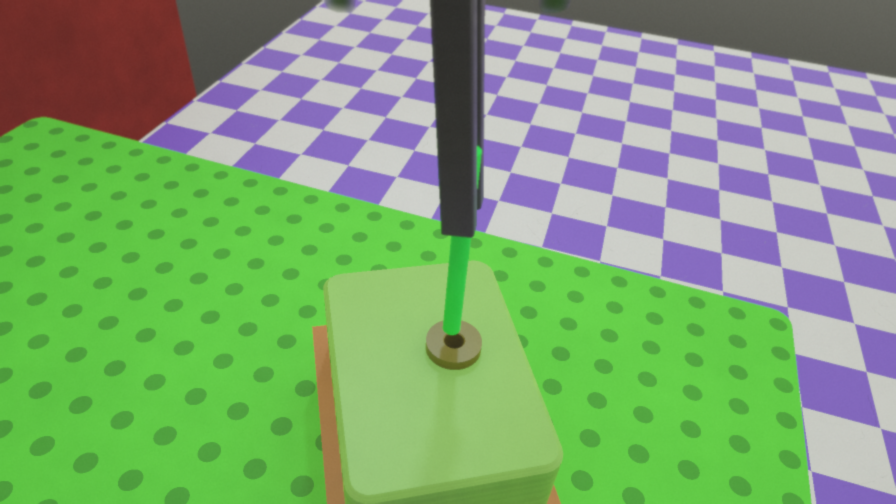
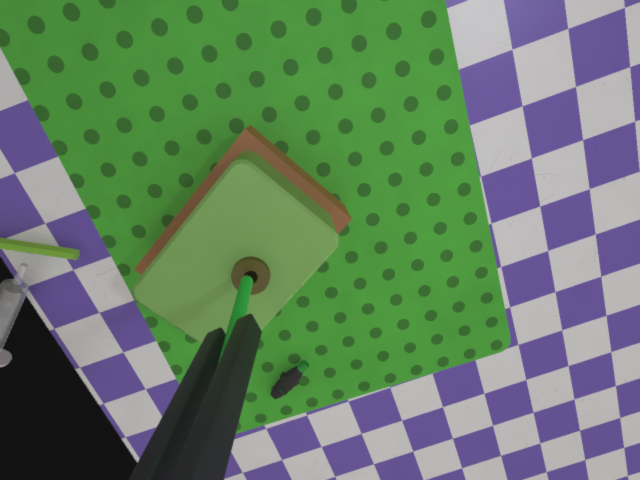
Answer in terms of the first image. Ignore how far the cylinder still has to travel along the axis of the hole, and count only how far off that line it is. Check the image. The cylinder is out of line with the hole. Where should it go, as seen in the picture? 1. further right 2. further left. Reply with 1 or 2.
1

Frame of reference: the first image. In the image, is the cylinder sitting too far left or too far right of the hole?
Left
